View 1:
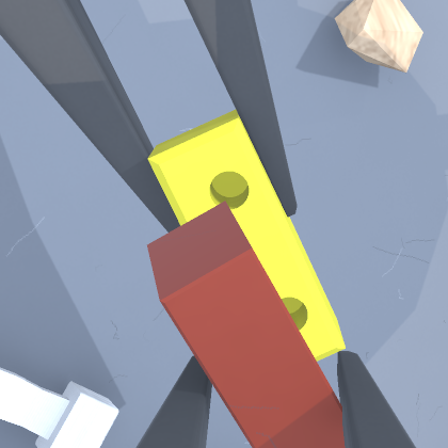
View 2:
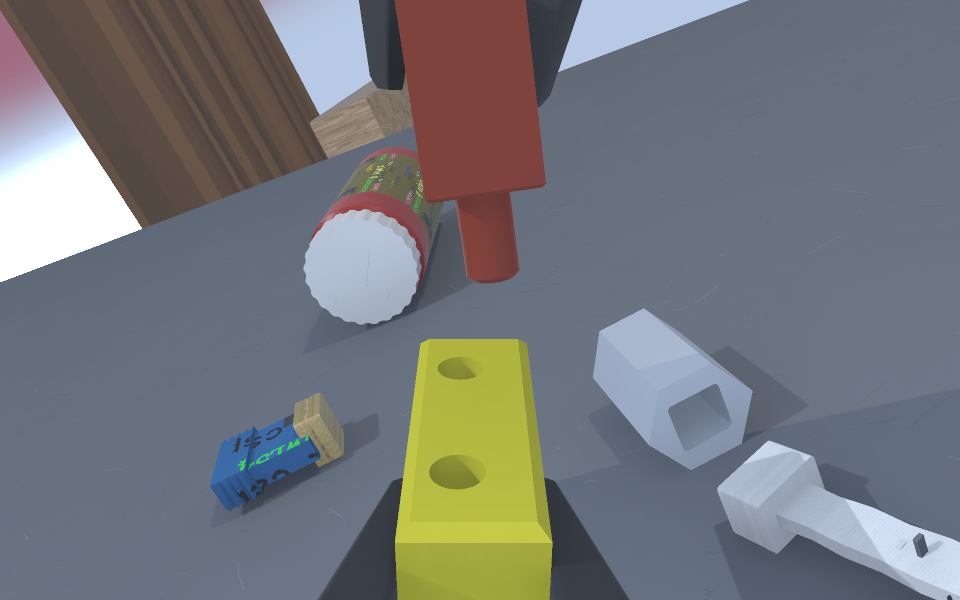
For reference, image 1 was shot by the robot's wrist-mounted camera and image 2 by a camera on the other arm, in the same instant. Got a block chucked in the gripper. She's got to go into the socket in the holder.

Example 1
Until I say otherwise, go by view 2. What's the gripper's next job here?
Tilt the block's back end 7.7 degrees right and 8.1 degrees to the near side, pivoting on its leading end. Twist it 3.3 degrees clockwise, as seen from its back end. Move the block 4 mm left. Then guide it straight in.
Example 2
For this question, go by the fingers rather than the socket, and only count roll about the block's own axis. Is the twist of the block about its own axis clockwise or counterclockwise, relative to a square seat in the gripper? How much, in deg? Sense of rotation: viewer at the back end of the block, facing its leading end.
27.0 degrees counterclockwise
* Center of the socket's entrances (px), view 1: (259, 253)
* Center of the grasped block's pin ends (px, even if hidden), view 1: (242, 309)
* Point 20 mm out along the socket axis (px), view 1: (261, 287)
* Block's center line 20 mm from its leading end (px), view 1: (267, 366)
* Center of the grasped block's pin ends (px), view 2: (486, 251)
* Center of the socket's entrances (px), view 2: (459, 414)
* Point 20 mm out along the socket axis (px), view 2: (458, 289)
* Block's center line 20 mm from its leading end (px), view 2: (466, 98)
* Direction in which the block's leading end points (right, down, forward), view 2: [0.13, 0.95, 0.28]
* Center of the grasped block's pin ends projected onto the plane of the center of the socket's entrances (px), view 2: (485, 412)
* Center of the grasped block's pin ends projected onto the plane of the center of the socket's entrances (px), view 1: (242, 264)
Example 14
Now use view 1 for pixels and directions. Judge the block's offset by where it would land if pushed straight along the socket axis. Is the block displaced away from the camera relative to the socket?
Yes
